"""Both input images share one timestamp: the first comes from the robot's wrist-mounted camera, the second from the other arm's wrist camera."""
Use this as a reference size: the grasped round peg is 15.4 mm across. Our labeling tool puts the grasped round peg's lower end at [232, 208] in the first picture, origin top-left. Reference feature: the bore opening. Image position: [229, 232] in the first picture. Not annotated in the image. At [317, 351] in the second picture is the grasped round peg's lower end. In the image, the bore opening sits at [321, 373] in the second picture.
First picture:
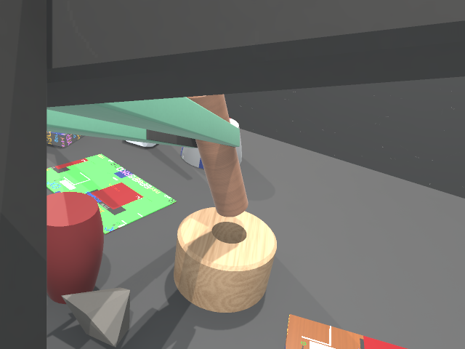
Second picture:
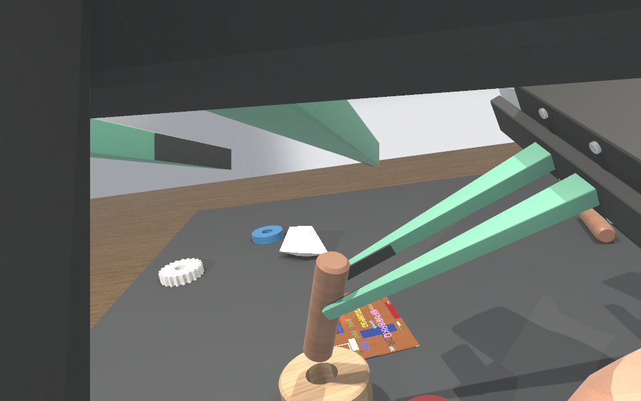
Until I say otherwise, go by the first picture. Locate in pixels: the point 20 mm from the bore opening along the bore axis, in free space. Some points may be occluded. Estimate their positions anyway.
[235, 197]

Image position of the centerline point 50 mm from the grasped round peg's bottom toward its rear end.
[208, 113]

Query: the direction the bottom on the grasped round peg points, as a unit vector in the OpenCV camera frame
[0.19, 0.80, 0.57]

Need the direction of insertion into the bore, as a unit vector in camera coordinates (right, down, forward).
[-0.15, 0.87, 0.46]

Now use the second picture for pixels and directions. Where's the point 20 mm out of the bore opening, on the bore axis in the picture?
[316, 341]

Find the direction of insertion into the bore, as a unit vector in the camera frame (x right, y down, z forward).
[0.14, 0.95, 0.29]

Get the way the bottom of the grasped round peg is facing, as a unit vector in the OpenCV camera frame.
[-0.12, 0.84, 0.52]

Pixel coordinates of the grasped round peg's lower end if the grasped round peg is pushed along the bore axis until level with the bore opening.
[321, 373]

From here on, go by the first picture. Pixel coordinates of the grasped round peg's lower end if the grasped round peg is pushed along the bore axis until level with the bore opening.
[228, 231]

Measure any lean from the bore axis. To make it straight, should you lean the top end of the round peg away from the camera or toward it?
away

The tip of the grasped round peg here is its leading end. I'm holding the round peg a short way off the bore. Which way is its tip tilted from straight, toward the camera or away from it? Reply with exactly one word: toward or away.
away

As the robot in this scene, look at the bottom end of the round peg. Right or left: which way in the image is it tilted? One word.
right
